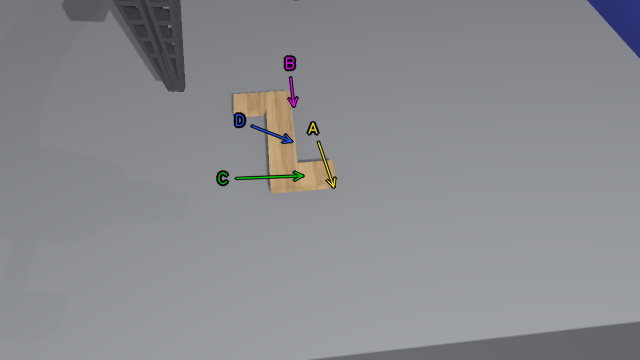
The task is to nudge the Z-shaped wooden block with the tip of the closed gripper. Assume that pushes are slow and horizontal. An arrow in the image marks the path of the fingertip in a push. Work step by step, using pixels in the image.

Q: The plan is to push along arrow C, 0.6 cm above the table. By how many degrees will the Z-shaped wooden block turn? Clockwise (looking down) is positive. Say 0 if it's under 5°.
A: Center of mass: (281, 137)
Path: (236, 178) to (302, 175)
Looking along the push, its line passes 5.5 cm right of the center of mass.
Pushing on the right turns it counterclockwise.
Answer: -21
